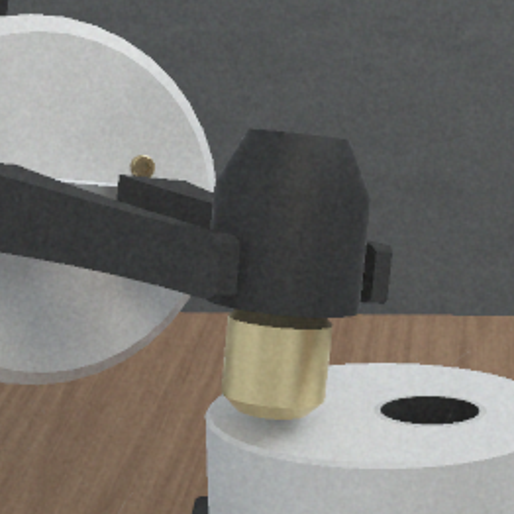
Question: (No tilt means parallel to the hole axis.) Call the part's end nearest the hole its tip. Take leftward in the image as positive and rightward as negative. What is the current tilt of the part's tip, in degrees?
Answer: 6°
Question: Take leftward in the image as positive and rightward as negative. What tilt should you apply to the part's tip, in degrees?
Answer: -6°
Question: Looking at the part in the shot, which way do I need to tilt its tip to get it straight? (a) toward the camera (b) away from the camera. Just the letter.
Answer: b
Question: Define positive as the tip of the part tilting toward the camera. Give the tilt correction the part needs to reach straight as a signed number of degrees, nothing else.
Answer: -4
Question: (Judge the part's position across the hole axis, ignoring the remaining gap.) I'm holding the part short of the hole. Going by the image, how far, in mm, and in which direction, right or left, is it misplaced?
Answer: 21.2 mm, left
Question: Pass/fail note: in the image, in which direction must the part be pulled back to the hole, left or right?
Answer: Right
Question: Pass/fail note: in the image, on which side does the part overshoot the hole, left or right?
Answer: Left
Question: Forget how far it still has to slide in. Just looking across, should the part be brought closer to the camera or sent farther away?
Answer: farther away
